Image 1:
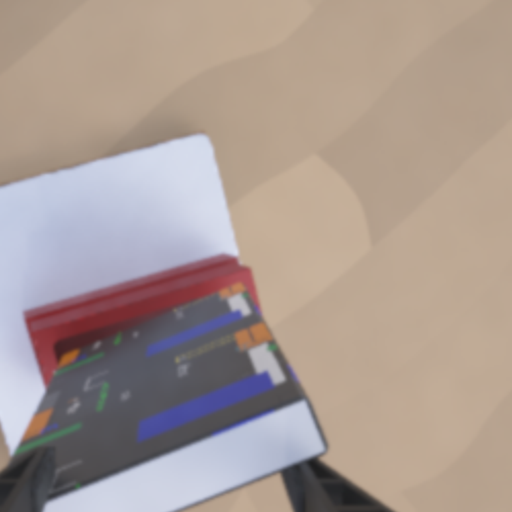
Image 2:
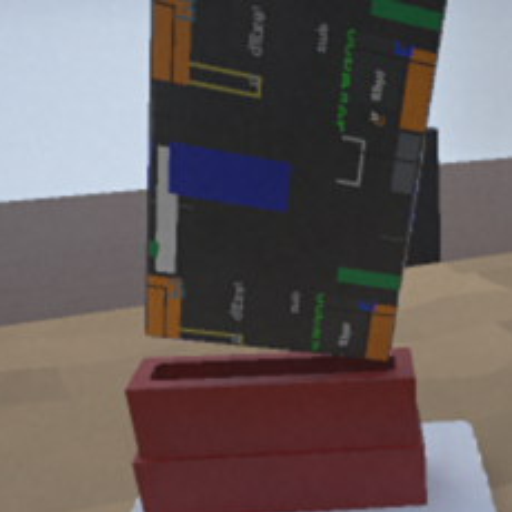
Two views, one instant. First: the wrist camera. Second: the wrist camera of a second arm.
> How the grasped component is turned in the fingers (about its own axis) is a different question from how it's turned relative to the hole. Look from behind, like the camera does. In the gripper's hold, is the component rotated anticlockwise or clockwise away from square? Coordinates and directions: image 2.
It's rotated anticlockwise by 23 degrees.
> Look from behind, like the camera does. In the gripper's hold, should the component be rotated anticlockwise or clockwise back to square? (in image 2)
It should be rotated clockwise by 23 degrees.
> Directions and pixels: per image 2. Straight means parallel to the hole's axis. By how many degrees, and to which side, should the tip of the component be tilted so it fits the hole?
12° to the right
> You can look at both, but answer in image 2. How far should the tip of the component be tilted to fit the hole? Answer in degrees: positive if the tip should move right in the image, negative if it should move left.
+12°
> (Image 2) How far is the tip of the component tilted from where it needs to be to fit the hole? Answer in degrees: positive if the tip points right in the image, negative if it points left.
-12°
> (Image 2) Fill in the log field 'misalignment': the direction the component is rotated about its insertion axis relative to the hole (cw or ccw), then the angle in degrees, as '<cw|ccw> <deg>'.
ccw 8
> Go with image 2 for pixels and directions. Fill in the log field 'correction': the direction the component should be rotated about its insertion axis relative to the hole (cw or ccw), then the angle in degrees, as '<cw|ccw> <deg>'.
cw 8
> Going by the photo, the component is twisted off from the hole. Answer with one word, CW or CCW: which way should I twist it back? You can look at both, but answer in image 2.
CW
